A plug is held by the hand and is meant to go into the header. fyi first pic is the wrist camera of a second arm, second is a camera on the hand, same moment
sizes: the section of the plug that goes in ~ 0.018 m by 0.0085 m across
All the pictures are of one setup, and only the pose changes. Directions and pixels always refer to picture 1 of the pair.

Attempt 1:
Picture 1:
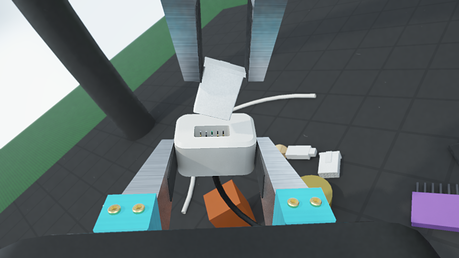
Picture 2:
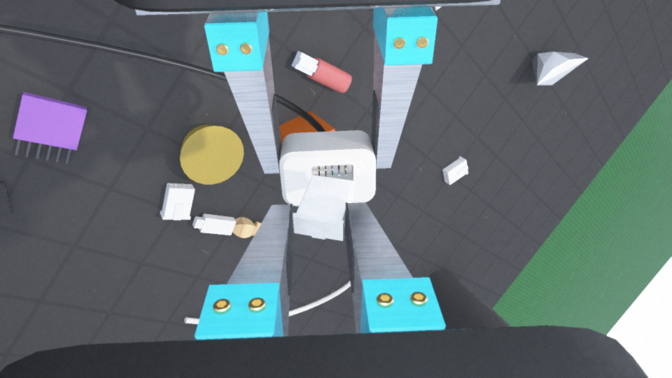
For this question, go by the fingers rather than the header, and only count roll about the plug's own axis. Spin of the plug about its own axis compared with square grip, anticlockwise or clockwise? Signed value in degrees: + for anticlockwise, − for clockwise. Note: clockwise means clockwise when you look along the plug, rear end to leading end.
+2

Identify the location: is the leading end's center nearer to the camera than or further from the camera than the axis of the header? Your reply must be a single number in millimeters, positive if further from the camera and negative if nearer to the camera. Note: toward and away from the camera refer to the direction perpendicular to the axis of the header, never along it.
-2

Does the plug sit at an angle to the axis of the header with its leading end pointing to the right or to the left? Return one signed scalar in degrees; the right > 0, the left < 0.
-16

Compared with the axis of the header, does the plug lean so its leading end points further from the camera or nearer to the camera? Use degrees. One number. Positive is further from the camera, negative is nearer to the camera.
-12
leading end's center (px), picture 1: (211, 113)
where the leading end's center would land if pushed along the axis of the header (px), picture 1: (212, 133)

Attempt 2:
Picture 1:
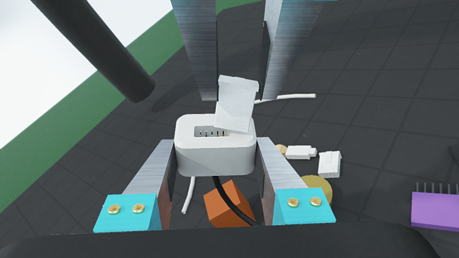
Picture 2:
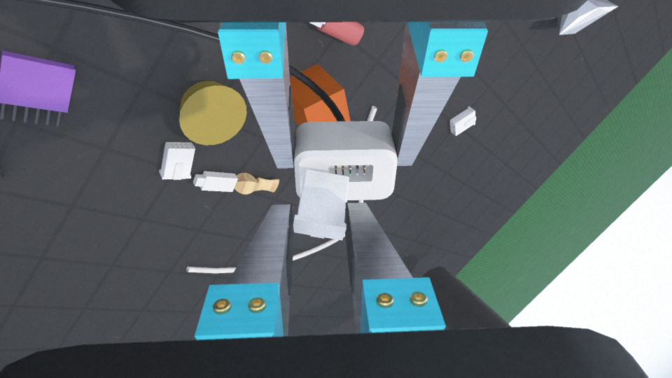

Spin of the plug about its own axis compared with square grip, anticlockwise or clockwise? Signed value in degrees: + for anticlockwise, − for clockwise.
-8

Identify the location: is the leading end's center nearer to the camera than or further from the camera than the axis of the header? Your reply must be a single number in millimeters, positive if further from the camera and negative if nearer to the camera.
+1

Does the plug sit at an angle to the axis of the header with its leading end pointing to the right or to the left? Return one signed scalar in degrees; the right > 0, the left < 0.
-8

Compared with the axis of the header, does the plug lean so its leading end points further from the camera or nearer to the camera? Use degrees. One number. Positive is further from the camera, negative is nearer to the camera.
-10
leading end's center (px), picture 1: (231, 126)
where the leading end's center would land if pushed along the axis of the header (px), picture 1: (231, 130)

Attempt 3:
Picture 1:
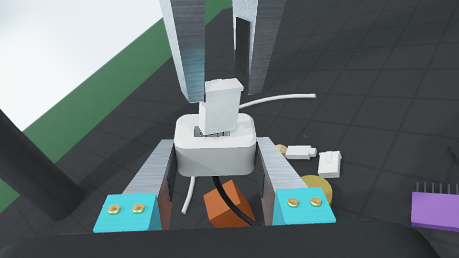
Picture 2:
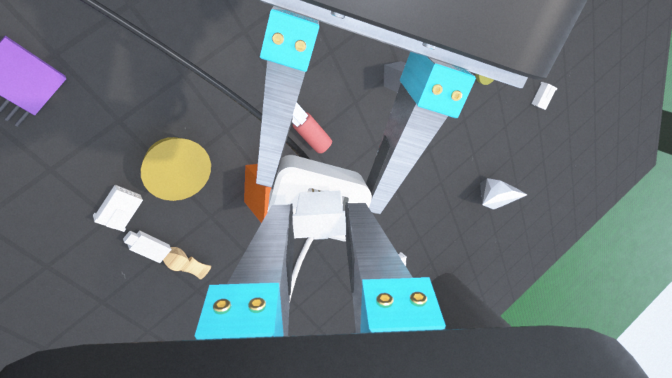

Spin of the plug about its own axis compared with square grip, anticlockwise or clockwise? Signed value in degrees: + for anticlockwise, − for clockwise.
+3

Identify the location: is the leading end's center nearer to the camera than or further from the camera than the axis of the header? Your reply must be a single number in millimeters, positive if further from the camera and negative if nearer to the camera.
-1

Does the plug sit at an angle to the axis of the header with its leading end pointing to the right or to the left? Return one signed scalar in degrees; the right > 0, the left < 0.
-5

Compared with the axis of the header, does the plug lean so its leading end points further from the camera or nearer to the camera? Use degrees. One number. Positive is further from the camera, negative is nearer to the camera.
-3
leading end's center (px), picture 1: (217, 127)
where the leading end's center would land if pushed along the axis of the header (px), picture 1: (217, 132)
